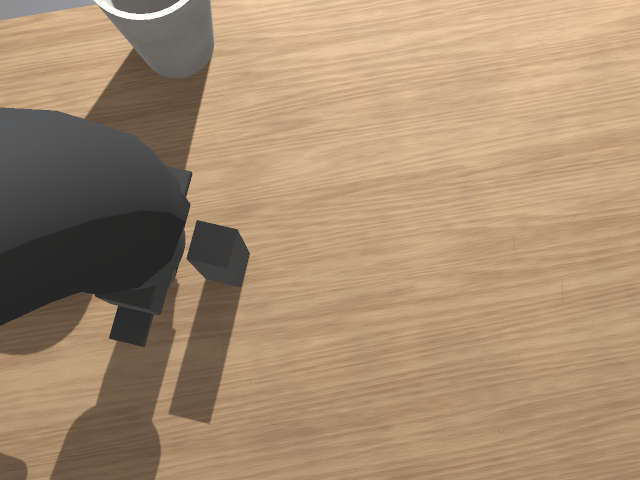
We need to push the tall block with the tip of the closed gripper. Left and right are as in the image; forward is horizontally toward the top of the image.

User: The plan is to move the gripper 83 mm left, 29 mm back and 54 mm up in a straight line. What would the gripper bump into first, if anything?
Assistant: Nothing
